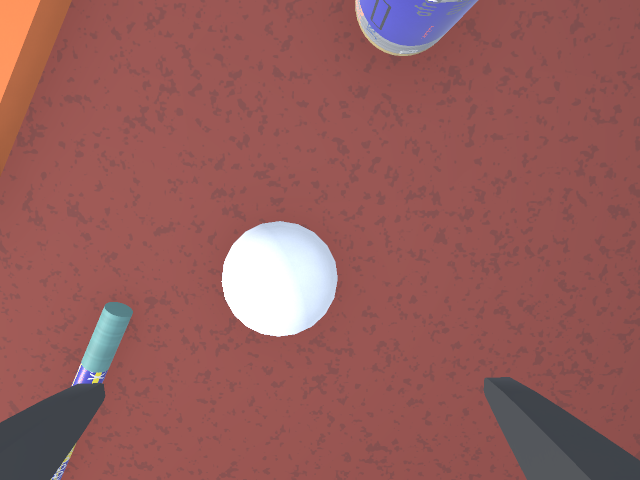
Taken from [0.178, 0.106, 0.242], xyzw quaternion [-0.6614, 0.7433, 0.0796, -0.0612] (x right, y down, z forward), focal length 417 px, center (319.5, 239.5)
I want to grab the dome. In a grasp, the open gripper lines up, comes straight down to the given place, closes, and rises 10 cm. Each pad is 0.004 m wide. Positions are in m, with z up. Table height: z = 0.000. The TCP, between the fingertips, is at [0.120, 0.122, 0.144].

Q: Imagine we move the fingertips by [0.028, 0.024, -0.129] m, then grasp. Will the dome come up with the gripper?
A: No

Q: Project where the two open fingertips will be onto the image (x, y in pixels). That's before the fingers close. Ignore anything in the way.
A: [172, 220] and [351, 216]
